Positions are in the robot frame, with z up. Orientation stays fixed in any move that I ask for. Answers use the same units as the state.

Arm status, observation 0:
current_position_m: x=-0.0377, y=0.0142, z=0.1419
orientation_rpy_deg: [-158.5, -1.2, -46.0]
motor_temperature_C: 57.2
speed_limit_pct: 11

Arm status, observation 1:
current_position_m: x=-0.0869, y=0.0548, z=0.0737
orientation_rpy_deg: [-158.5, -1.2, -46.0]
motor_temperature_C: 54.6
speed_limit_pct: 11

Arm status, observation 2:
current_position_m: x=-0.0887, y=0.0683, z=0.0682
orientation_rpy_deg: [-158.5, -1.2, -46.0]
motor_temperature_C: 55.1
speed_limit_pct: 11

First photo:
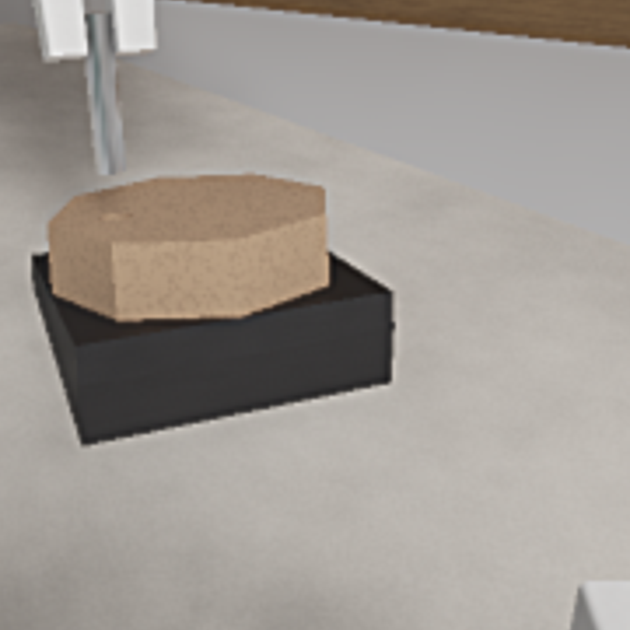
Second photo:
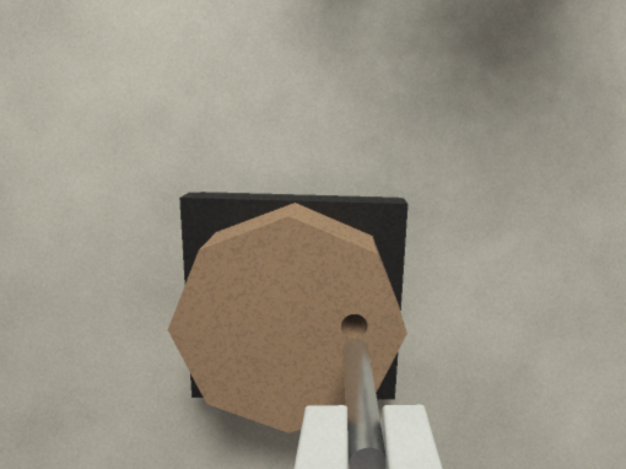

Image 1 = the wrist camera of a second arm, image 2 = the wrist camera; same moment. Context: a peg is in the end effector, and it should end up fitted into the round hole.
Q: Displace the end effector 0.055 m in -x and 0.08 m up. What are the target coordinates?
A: x=-0.1437, y=0.0683, z=0.1482
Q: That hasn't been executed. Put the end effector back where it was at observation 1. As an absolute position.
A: x=-0.0869, y=0.0548, z=0.0737
